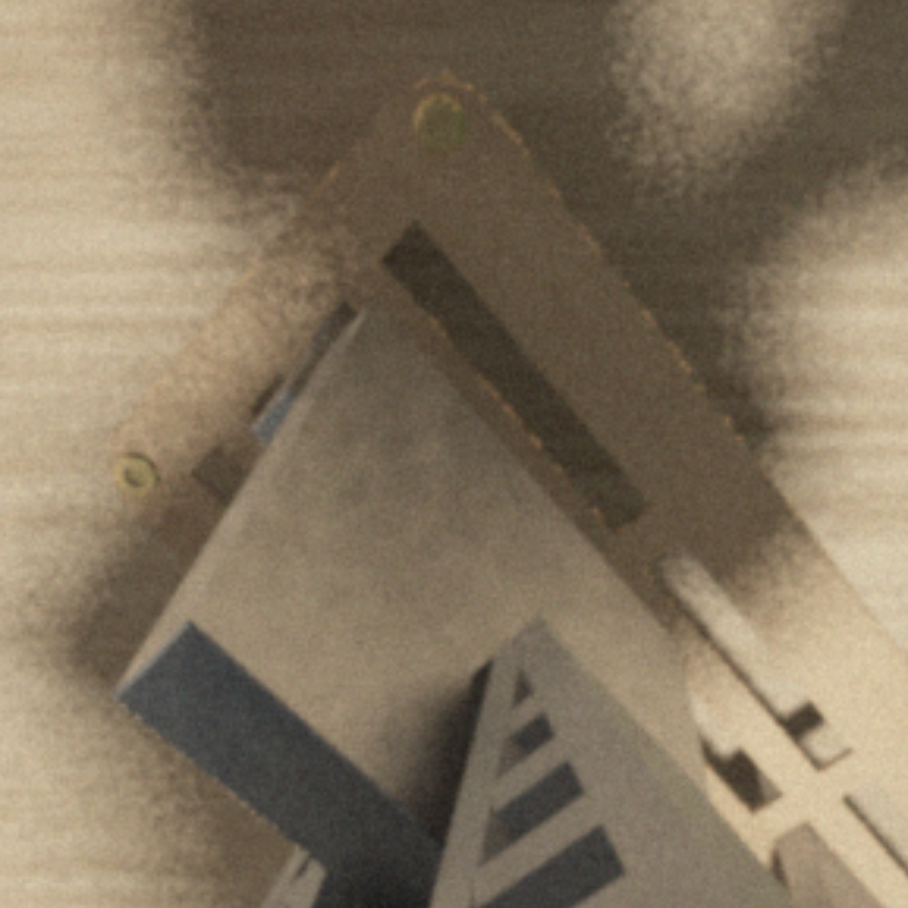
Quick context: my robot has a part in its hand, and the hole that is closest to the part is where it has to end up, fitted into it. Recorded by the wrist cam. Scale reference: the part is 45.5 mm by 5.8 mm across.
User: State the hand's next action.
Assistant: It's lined up and straight, so push it straight in.
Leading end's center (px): (519, 508)
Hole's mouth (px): (524, 391)
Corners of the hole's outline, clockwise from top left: (416, 219), (652, 506), (615, 537), (379, 261)
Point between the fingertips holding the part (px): (516, 780)
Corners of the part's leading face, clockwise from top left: (375, 296), (680, 647), (637, 679), (331, 344)
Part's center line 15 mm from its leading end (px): (516, 568)
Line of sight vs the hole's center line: 14°
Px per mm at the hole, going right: 7.7
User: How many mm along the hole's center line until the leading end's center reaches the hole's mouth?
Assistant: Unclear when looking along the axis: roughly 37 to 54 mm. A look from the side would settle it.
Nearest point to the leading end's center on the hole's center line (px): (518, 509)
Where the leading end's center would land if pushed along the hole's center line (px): (525, 390)
